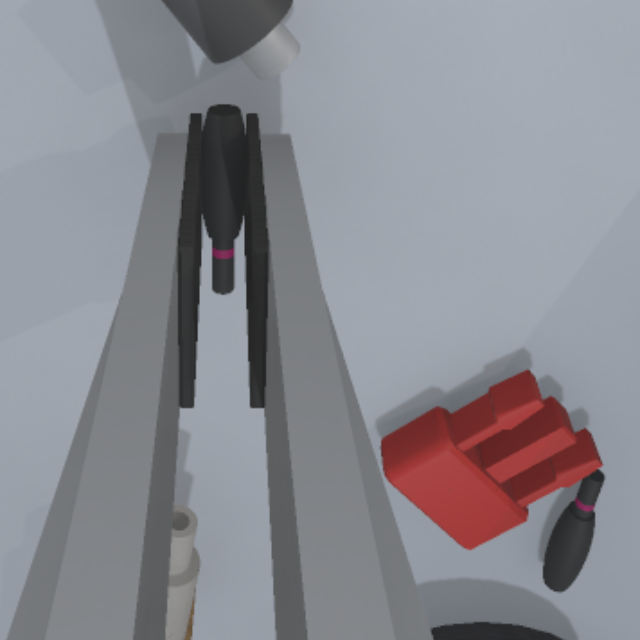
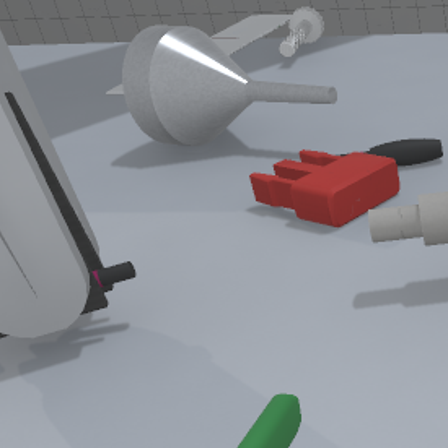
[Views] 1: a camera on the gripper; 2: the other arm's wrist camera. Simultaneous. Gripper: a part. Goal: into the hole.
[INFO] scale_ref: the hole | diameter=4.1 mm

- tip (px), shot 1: (222, 288)
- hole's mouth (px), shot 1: (178, 520)
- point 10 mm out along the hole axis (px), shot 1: (185, 482)
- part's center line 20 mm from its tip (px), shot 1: (223, 175)
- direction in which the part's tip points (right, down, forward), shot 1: [-0.01, 0.93, 0.37]
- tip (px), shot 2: (132, 269)
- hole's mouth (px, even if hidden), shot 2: (370, 226)
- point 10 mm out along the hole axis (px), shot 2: (323, 231)
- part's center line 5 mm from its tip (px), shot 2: (108, 276)
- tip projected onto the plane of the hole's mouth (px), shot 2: (373, 241)
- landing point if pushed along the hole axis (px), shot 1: (182, 504)
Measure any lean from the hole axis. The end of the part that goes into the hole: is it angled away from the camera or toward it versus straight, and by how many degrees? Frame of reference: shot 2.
Away from the camera, 5°
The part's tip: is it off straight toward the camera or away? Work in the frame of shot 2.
Away, by 5°.
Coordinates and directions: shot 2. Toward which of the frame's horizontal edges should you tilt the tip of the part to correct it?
Toward the bottom edge
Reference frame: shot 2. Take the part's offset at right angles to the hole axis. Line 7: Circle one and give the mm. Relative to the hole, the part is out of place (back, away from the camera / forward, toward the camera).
Back, away from the camera, 1.9 mm
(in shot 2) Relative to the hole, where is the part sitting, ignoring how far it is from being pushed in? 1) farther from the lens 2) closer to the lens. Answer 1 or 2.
1
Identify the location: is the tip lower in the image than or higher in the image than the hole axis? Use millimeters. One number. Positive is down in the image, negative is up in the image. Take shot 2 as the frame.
3.3
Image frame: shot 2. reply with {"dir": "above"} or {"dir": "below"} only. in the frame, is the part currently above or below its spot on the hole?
{"dir": "below"}
